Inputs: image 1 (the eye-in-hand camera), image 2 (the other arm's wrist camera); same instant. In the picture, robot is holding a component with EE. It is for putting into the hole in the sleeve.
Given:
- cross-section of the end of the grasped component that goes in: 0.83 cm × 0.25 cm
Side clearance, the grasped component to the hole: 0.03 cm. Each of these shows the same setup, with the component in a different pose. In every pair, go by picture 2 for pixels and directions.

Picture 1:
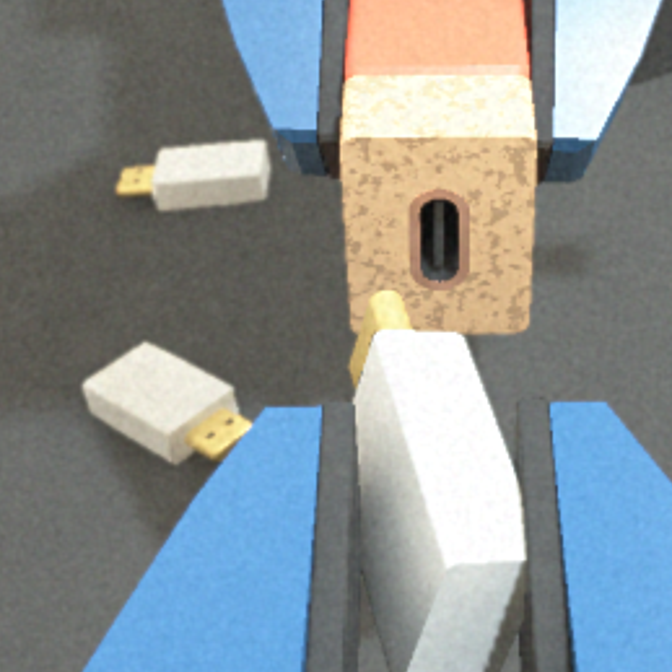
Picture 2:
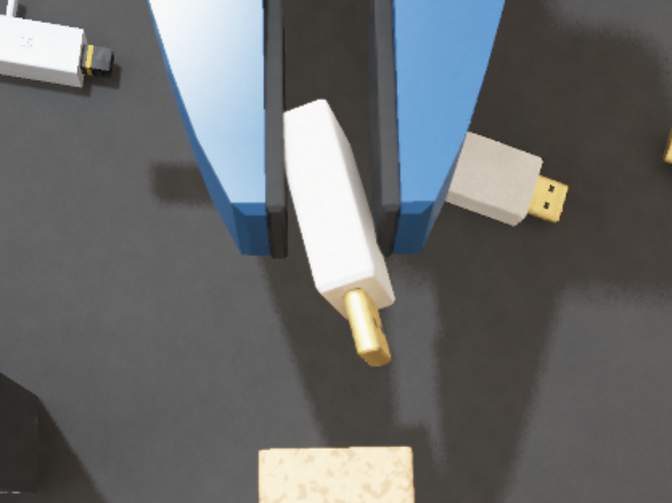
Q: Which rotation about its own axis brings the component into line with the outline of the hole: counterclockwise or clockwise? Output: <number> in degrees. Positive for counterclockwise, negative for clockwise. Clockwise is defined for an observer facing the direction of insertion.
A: 16
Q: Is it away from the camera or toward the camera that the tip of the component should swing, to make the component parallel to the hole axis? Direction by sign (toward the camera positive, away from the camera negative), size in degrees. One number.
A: 3
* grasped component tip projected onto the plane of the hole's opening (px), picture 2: (379,464)

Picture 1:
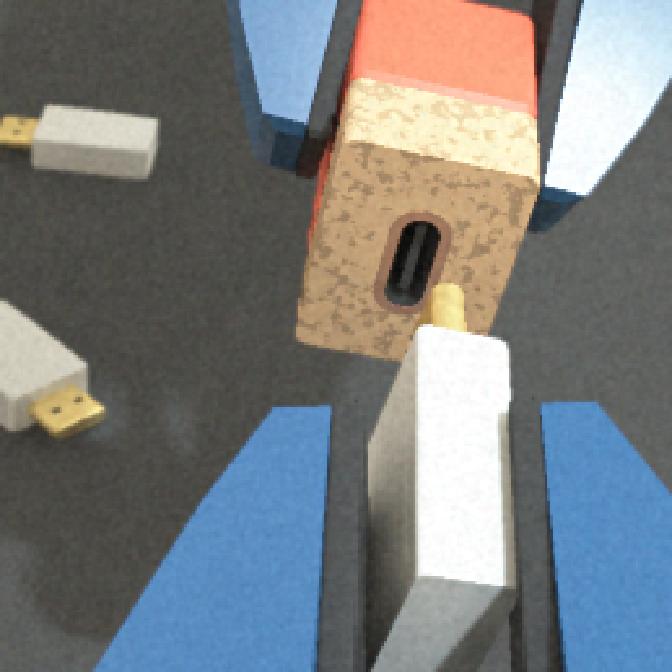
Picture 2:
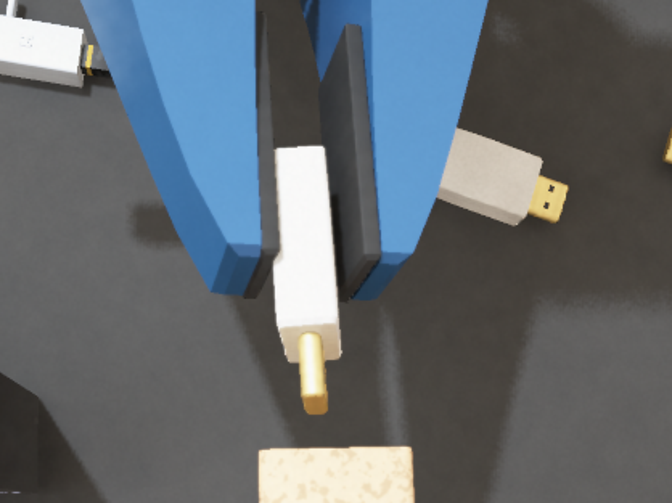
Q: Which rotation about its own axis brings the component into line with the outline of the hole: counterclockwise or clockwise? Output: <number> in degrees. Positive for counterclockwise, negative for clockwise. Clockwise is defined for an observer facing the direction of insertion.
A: 3
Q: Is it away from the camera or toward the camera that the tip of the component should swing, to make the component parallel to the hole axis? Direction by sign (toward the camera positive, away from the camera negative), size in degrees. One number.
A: -1
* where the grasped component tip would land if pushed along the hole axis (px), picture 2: (316,467)

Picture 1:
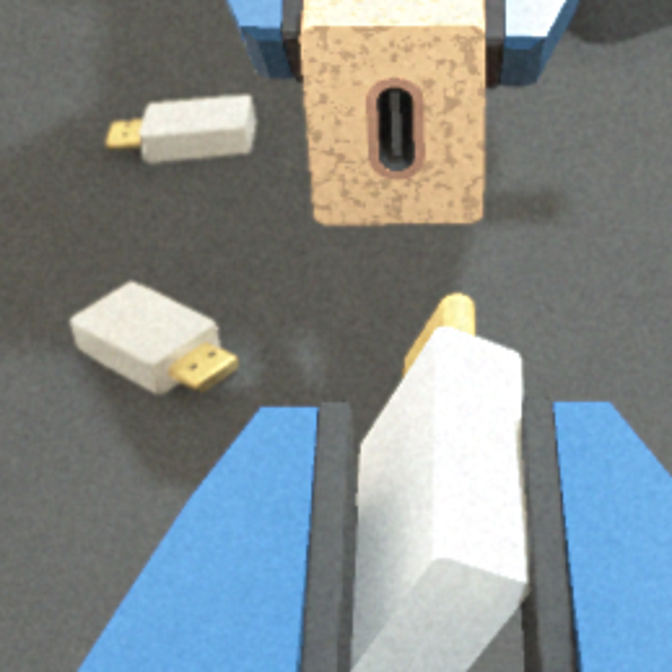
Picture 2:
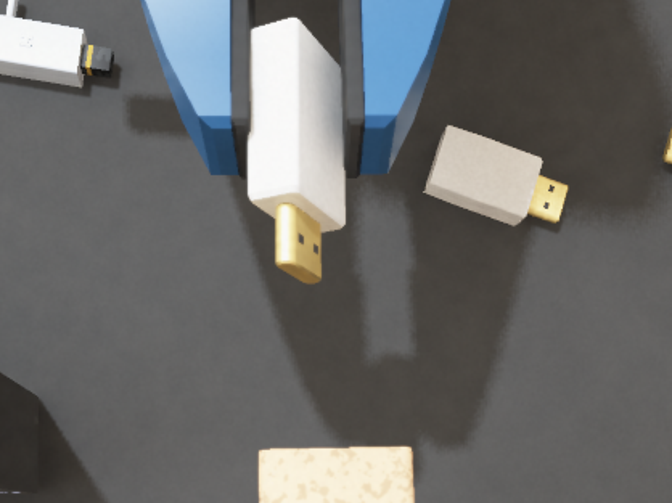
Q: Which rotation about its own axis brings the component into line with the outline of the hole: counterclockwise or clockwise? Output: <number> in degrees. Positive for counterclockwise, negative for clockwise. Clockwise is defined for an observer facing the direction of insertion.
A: 27
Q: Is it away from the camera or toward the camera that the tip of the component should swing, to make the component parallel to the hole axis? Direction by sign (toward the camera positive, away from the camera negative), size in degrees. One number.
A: 4
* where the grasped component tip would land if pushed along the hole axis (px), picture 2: (302,471)
